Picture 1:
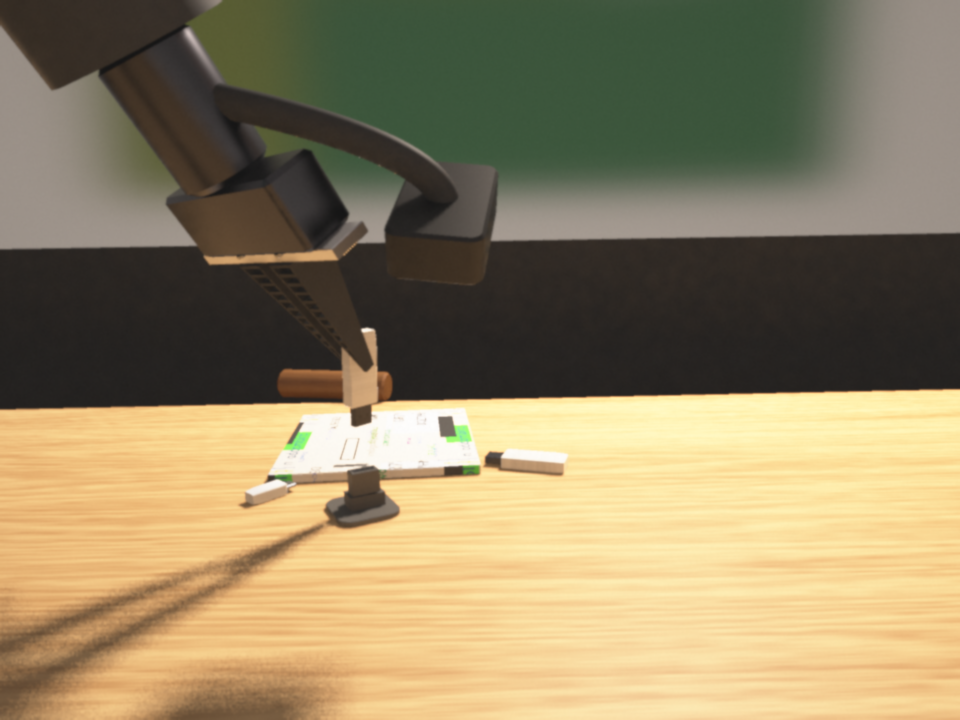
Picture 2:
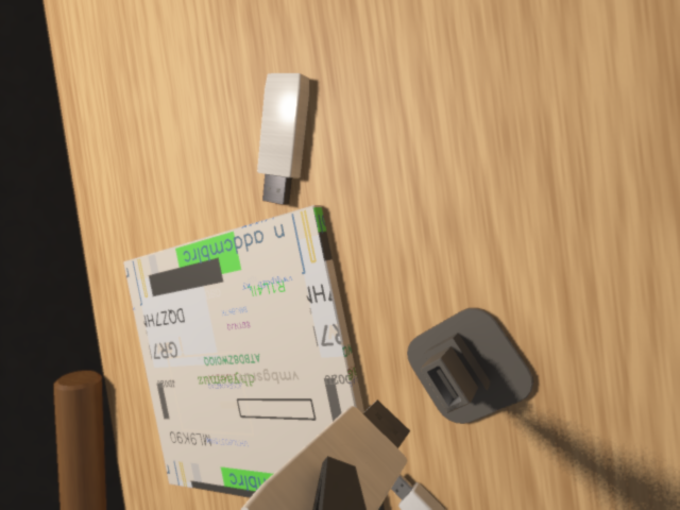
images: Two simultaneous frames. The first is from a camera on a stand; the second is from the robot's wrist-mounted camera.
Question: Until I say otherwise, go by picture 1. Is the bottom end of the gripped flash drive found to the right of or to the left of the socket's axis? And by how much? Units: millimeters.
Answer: 0 mm

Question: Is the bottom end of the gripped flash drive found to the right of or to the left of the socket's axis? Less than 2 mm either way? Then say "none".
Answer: none

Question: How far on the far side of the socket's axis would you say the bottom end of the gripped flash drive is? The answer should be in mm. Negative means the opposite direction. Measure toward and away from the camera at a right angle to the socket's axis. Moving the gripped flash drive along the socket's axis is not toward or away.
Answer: 9

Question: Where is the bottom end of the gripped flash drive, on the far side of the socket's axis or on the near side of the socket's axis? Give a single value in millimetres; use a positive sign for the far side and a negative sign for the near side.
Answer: 9
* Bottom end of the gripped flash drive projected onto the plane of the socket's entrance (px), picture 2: (417, 387)
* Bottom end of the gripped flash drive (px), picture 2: (389, 419)
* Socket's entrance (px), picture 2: (443, 386)
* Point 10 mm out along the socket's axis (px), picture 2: (434, 398)

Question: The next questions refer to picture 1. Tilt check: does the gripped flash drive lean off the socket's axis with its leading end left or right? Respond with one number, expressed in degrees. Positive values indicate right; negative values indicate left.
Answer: -1

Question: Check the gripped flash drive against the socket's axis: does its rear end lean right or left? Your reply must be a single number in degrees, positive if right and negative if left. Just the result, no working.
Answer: 1

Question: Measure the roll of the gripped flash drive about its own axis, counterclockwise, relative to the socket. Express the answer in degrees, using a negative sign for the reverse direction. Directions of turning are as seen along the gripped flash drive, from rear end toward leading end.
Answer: 20
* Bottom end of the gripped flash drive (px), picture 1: (361, 424)
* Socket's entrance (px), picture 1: (363, 469)
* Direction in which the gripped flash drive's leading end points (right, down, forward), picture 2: [0.48, -0.07, 0.88]
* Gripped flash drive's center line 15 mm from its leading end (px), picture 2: (367, 446)
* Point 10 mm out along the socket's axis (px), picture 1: (362, 452)

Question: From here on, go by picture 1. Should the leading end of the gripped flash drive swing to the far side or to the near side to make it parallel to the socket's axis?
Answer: Near side

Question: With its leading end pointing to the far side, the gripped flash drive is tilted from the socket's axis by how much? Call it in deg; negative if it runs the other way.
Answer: 2
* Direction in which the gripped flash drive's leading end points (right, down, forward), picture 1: [-0.01, 0.98, 0.22]
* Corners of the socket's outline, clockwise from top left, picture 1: (350, 469), (372, 465), (375, 468), (353, 472)
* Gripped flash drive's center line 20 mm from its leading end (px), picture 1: (360, 390)
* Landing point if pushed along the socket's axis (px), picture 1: (363, 463)
